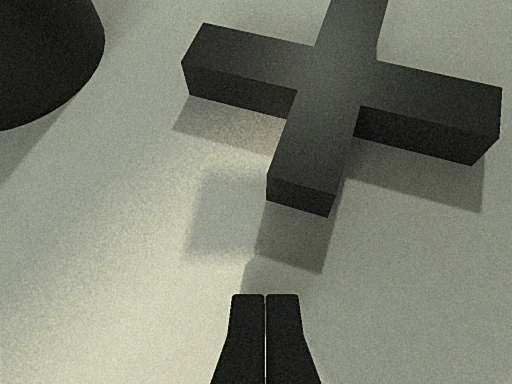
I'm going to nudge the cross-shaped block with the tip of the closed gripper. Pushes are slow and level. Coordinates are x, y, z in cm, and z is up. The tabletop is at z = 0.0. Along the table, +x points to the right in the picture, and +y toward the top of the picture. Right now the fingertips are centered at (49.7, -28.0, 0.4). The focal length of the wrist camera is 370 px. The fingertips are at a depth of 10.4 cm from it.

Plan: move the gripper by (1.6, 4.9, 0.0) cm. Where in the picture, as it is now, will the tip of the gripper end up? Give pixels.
(309, 155)

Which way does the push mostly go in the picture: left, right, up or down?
up

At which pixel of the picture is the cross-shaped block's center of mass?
(332, 91)

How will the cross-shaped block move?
It slides along with almost no turn.
